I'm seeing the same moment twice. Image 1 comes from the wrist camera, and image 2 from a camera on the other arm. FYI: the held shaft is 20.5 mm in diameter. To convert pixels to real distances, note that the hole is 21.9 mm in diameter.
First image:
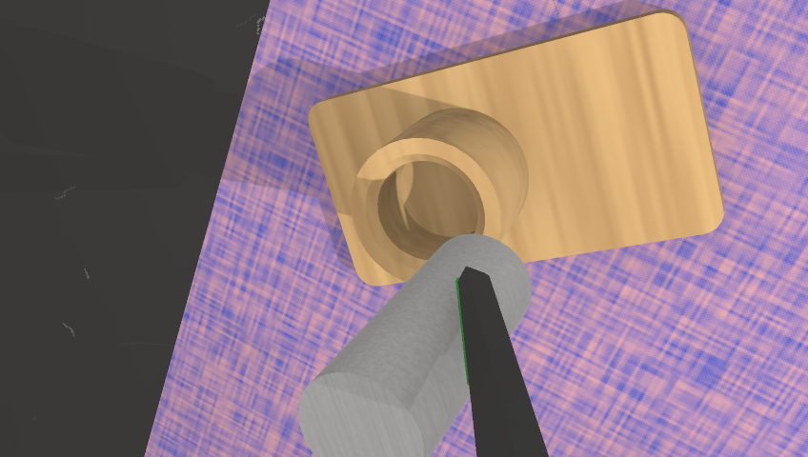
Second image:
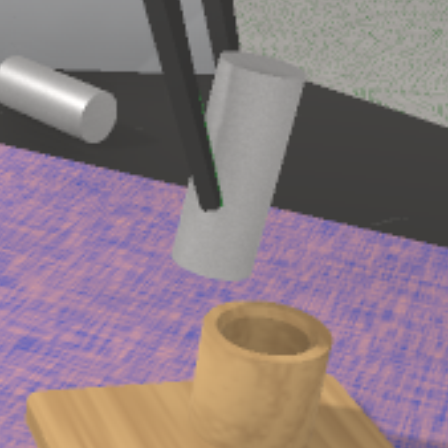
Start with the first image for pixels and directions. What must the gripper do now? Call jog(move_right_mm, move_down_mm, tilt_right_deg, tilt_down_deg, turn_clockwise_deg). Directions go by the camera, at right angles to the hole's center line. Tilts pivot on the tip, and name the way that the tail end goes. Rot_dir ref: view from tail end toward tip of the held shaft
jog(-15.6, -7.5, 6, -4, 0)
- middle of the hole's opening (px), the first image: (423, 214)
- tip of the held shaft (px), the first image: (480, 283)
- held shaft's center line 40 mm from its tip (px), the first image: (388, 396)
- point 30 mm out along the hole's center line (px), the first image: (371, 269)
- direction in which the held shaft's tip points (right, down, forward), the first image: [0.43, -0.39, 0.82]
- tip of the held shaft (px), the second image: (211, 263)
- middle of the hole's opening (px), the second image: (267, 330)
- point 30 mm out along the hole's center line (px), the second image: (288, 218)
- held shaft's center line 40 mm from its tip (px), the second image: (252, 106)
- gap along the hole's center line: 13.1 mm
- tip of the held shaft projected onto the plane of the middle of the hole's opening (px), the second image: (203, 310)
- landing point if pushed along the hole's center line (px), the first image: (496, 258)
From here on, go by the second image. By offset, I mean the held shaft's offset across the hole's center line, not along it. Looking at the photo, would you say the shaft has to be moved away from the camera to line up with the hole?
No
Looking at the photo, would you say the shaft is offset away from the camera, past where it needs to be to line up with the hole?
Yes
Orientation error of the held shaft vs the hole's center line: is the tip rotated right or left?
left
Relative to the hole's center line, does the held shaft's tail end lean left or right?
right
